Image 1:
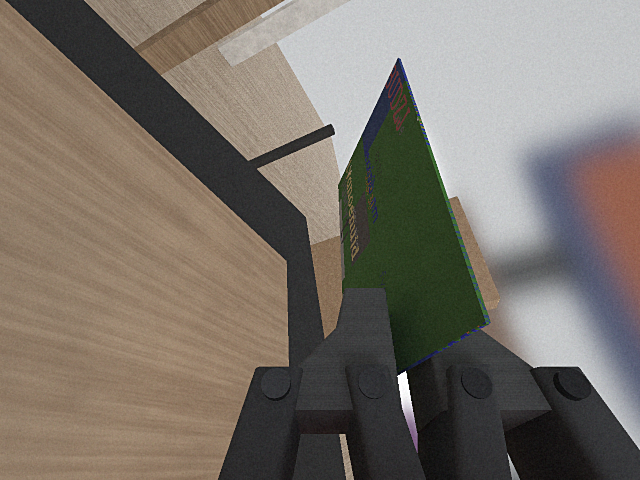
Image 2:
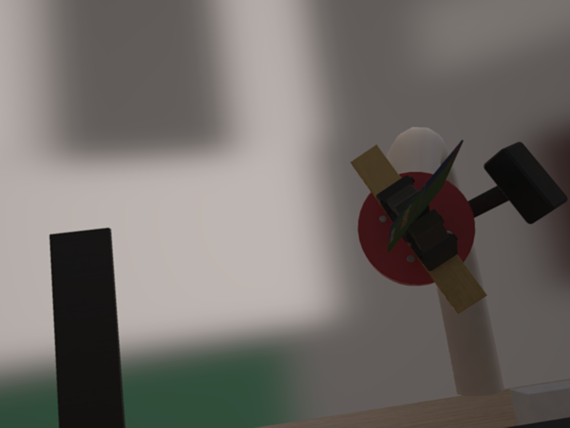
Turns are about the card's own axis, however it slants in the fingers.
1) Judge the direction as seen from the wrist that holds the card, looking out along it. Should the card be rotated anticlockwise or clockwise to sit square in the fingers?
Anticlockwise

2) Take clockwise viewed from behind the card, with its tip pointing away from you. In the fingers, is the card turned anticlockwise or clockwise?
Clockwise

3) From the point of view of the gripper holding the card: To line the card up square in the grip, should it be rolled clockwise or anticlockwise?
Anticlockwise
